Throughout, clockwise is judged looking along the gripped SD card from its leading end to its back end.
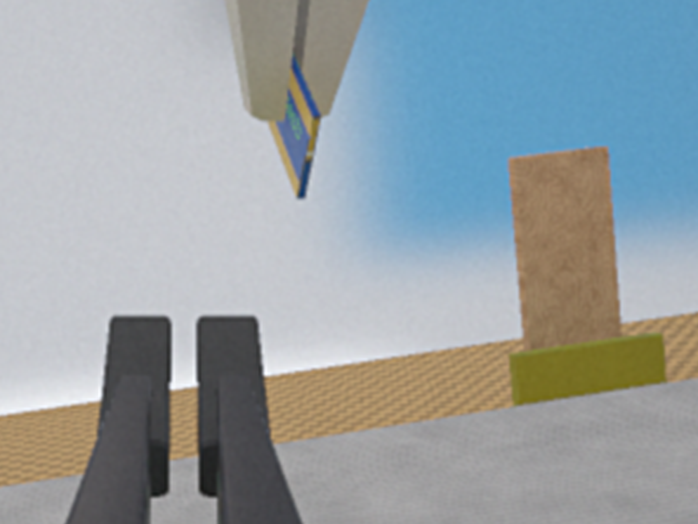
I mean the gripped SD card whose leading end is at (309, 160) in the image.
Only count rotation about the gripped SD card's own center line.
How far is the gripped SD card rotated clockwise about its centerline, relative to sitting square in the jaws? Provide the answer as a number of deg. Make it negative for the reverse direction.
-4
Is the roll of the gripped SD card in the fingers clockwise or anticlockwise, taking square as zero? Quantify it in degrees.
4 deg anticlockwise
